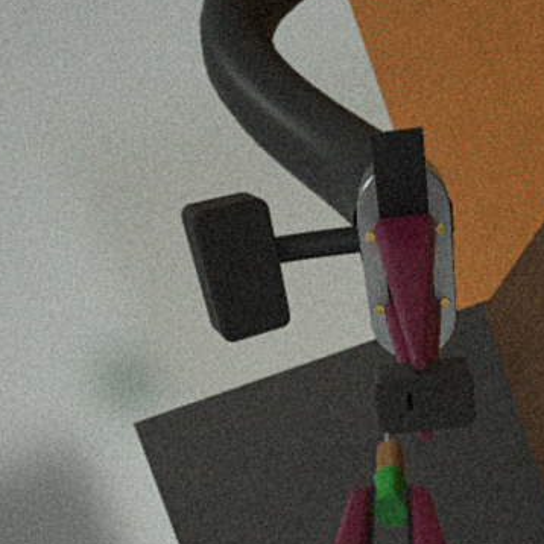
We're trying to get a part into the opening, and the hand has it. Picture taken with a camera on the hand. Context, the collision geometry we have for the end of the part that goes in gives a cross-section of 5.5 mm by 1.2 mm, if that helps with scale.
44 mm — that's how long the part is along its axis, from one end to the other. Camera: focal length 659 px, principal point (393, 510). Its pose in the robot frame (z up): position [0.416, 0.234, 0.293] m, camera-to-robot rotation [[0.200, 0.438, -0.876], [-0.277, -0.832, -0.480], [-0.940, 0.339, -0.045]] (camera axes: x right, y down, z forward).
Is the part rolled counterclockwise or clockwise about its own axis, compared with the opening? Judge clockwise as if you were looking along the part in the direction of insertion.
counterclockwise

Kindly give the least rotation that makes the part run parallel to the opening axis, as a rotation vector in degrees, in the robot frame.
[0, 0, 0]

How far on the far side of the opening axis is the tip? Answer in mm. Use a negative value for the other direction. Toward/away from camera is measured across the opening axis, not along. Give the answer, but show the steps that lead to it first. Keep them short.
Tip at (390, 438), opening at (410, 401)
Gap along the axis ≈ 10.0 mm
Pushed straight in, it lands at (390, 426)
Its miss has a component of 23.7 px away from the camera
Scale that way ≈ 2.99 px/mm
Offset = 23.7 / 2.99 = 7.9 mm
Answer: 7.9

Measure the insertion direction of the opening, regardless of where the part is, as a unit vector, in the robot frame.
[-0.98, 0.00, -0.21]

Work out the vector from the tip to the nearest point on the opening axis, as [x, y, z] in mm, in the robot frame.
[1.7, 6.1, -8.0]

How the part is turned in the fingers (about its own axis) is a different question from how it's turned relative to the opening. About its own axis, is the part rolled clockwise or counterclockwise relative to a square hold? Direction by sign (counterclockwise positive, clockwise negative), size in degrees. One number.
25
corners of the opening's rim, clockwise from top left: (407, 393), (411, 392), (413, 410), (408, 410)
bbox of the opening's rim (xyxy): [407, 392, 413, 410]
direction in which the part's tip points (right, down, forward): [0.00, -0.50, 0.87]
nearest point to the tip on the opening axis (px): (411, 413)
